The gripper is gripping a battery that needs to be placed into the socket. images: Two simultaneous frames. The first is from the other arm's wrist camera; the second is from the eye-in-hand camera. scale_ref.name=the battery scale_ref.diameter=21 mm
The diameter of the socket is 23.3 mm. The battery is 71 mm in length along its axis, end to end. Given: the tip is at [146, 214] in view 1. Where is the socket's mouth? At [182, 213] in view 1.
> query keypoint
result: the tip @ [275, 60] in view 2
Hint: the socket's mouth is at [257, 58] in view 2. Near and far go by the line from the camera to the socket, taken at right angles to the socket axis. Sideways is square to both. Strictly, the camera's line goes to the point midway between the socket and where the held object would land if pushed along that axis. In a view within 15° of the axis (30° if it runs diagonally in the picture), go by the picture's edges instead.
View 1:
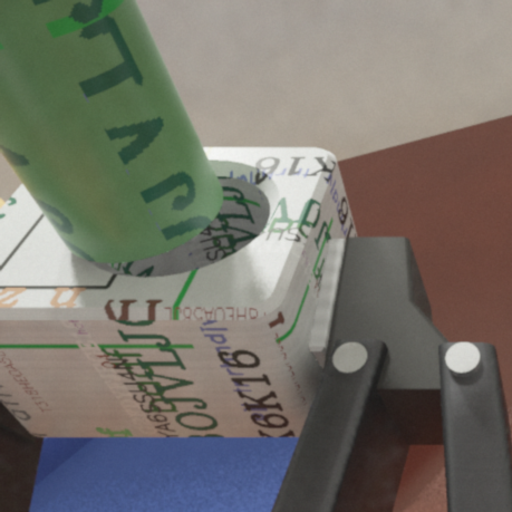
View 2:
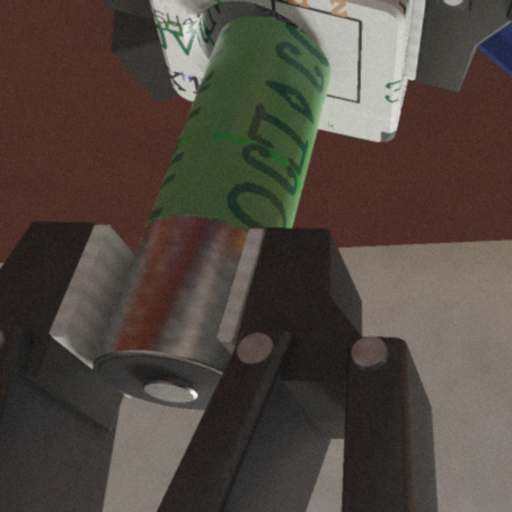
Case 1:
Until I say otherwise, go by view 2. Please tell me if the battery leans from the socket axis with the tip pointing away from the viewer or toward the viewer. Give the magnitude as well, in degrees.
away, 1°
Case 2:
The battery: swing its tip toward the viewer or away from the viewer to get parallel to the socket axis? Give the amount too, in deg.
toward, 1°
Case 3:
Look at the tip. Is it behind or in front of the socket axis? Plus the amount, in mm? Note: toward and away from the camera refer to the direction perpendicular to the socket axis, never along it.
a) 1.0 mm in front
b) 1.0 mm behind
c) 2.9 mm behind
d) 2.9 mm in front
d
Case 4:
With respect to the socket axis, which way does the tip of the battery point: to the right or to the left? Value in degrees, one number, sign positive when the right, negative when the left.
-1
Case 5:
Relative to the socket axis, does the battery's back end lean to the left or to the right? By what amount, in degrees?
right, 1°
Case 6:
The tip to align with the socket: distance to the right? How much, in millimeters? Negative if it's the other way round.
-3.2
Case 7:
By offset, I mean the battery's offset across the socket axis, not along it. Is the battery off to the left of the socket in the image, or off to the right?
It's off to the right.
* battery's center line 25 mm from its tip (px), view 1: [48, 42]
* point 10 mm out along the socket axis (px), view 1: [153, 153]
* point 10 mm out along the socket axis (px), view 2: [243, 94]
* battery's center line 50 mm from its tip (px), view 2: [207, 273]
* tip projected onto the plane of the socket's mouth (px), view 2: [277, 56]
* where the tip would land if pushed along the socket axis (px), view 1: [149, 221]
